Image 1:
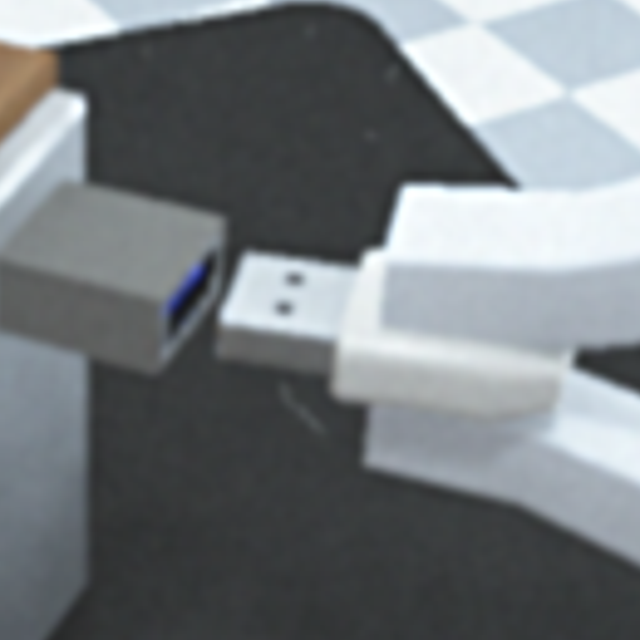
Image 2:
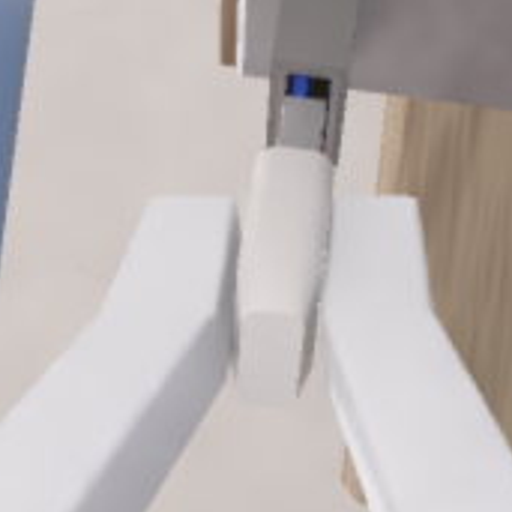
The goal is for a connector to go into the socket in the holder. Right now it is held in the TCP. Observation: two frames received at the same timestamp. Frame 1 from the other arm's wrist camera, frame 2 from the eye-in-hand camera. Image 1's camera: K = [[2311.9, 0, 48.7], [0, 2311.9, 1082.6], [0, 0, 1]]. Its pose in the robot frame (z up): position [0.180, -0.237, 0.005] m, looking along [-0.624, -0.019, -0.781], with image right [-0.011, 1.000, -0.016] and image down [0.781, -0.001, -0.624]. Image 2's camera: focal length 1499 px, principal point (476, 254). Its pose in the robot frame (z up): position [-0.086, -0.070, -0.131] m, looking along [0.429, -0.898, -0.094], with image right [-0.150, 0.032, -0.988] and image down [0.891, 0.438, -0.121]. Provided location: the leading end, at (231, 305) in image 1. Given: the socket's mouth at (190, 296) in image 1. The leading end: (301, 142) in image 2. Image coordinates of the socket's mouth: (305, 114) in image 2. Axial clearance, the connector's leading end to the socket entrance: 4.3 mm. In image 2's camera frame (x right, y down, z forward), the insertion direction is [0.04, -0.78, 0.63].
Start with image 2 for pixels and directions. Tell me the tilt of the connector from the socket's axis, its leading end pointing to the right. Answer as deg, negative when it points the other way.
0
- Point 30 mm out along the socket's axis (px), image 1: (476, 370)

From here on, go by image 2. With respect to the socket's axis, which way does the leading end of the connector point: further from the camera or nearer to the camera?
Further

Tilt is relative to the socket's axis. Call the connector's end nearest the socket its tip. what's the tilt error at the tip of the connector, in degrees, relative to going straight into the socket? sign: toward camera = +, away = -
-10°
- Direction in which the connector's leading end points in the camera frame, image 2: [0.00, -0.65, 0.76]

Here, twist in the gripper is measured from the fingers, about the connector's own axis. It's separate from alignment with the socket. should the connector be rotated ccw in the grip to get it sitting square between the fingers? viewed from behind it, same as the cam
yes

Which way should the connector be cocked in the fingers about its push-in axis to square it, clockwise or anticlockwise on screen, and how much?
anticlockwise, 9°
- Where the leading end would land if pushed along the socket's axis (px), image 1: (191, 295)
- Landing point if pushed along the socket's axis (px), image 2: (305, 113)

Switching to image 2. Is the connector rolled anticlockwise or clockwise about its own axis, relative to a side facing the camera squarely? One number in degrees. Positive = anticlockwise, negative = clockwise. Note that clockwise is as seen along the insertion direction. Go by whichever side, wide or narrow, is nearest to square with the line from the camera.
2
